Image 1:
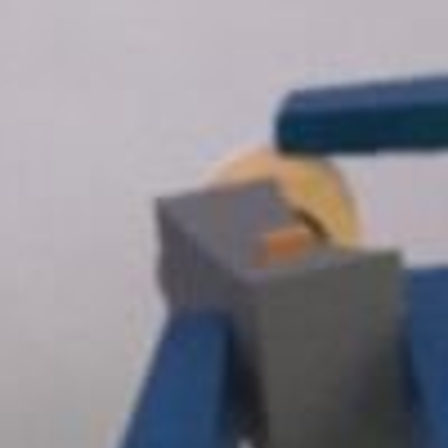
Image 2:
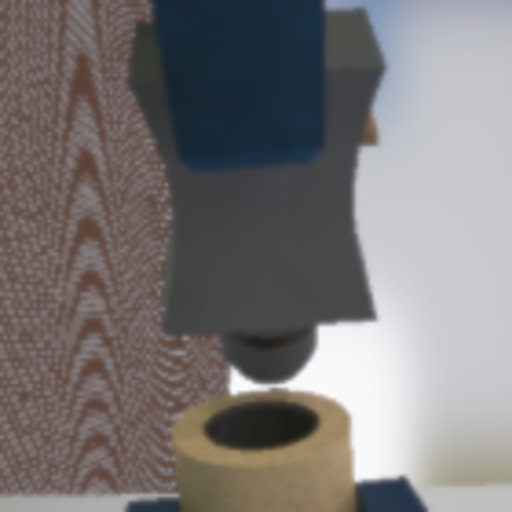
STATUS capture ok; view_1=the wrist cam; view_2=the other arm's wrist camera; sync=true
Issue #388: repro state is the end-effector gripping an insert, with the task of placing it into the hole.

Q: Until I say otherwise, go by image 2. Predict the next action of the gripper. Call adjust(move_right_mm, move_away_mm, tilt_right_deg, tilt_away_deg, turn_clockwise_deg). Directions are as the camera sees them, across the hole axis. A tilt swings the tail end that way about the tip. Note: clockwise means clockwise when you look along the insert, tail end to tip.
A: adjust(-2.0, -11.3, -1, 21, 0)
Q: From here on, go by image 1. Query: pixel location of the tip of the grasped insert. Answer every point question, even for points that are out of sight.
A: (195, 261)
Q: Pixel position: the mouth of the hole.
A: (278, 257)
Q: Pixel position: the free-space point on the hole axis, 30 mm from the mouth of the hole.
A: (280, 343)
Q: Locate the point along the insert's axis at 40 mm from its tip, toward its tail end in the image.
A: (307, 361)
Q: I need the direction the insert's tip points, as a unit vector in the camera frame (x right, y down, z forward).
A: [-0.36, -0.21, 0.91]
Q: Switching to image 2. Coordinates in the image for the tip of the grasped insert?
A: (270, 360)
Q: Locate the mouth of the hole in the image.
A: (261, 424)
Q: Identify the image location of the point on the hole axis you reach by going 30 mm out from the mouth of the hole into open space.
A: (241, 202)
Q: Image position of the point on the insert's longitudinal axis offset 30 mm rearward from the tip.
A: (261, 180)
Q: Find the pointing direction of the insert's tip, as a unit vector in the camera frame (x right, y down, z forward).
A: [0.05, 0.71, 0.70]
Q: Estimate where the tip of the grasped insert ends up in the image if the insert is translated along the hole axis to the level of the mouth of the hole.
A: (272, 389)
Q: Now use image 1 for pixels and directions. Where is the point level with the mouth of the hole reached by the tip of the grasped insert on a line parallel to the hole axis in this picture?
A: (197, 250)
